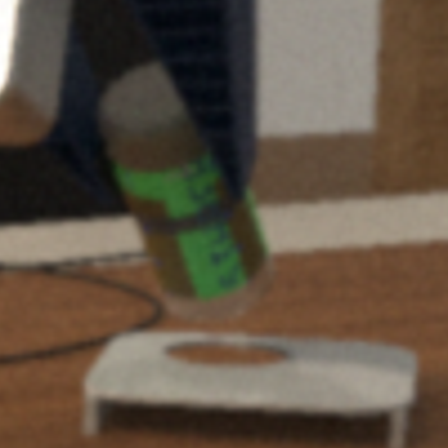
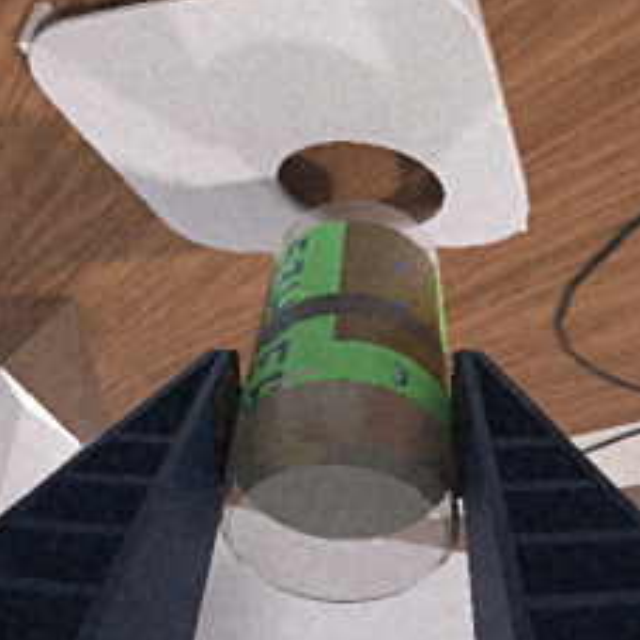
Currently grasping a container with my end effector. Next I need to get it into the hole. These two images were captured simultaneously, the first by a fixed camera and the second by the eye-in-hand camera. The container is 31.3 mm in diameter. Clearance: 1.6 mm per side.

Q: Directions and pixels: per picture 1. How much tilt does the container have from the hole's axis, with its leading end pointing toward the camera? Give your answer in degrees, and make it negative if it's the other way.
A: -30
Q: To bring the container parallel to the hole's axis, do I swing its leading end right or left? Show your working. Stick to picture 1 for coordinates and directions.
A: Leading end at [220, 288]
50 mm back along its center line: [172, 146]
If it were straight, that would be at [227, 106]
The difference has a component of 52.7 px left
At about 3.81 px/mm, that's 52.7 / 3.81 = 13.8 mm
Its tail end leans asin(13.8 / 50) = 16° that way, so its leading end points right
=> left
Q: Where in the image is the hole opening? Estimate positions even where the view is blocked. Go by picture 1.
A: [226, 353]
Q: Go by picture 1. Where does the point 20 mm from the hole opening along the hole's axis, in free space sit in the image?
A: [228, 281]
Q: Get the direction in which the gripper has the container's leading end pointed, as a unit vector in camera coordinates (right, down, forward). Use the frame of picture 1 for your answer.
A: [0.26, 0.74, 0.62]
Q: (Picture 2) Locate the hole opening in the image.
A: [360, 190]
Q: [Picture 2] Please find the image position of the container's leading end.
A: [356, 268]
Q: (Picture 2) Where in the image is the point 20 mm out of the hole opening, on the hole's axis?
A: [346, 279]
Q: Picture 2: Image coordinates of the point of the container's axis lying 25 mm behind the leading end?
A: [350, 345]
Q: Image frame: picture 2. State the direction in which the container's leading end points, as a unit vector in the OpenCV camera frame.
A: [0.00, -0.50, 0.87]
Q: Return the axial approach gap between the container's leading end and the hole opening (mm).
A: 18.1
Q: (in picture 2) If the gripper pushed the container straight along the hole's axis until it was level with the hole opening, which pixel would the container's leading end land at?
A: [368, 187]
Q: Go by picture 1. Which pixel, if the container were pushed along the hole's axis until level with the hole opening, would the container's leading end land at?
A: [218, 353]
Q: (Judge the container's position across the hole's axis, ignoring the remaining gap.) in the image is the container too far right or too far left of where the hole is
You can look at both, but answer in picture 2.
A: too far right
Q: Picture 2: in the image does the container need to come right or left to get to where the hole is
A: left
